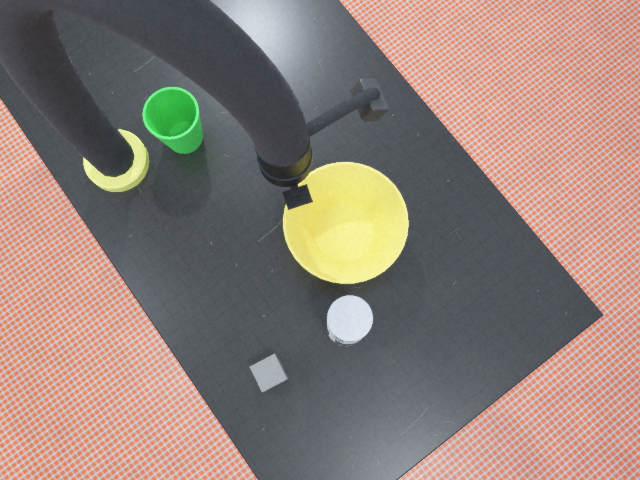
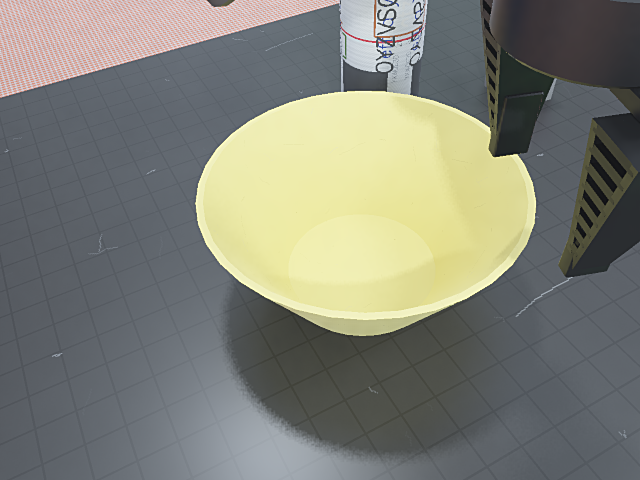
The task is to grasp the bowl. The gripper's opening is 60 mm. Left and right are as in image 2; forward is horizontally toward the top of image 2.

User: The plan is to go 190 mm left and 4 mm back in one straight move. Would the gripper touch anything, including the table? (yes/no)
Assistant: no
